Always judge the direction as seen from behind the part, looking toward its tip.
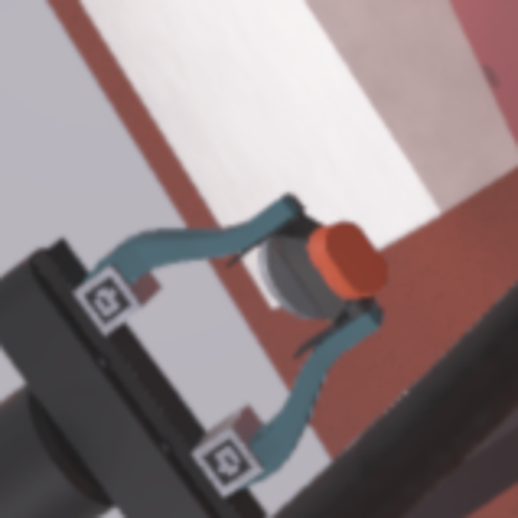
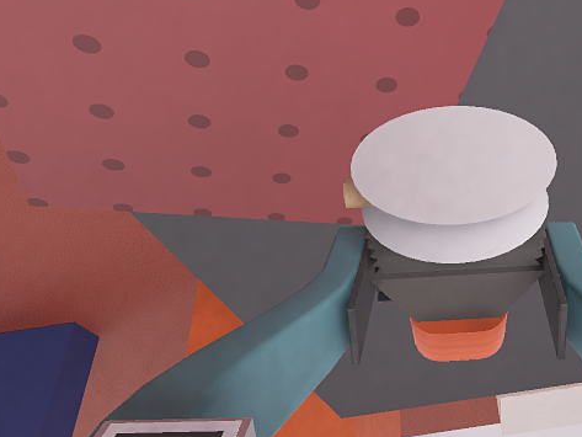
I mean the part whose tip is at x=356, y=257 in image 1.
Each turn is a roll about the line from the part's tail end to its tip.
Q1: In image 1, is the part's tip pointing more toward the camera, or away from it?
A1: Toward
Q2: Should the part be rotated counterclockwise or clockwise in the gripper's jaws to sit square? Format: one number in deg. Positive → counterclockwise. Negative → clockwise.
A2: -2.3
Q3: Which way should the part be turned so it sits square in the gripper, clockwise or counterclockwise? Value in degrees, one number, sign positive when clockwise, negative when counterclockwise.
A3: 2.3
